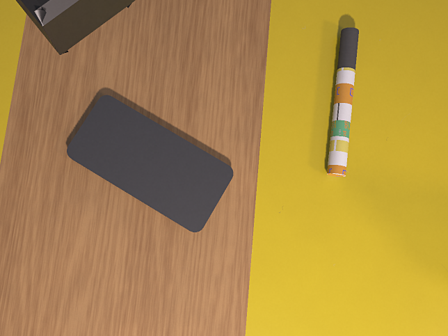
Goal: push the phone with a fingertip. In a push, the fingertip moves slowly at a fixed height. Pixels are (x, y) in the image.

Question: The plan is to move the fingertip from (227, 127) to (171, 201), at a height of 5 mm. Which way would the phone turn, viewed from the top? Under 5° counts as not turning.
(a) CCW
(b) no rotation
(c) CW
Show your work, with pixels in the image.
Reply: In the image, it goes mostly down.
The center of mass is at (150, 162).
The push's line passes right of the center of mass.
Pushing down, right of the center of mass, turns it clockwise.
Answer: c
